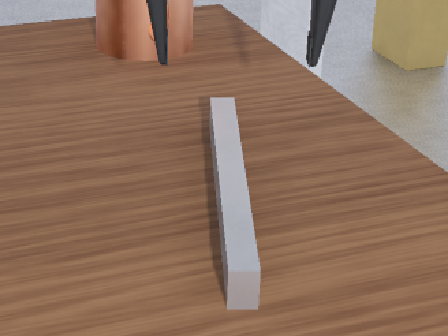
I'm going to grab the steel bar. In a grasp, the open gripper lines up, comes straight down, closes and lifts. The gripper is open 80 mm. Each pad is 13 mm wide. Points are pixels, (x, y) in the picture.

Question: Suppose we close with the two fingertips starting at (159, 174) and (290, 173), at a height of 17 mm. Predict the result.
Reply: It's held firmly, and lifts cleanly.
